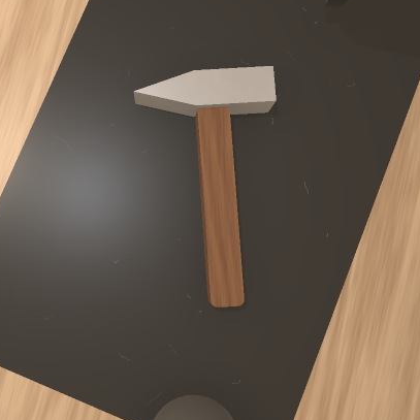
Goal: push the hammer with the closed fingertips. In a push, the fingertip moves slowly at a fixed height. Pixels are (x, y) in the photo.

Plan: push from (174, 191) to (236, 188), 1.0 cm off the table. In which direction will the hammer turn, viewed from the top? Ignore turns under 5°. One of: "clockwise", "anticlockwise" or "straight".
anticlockwise
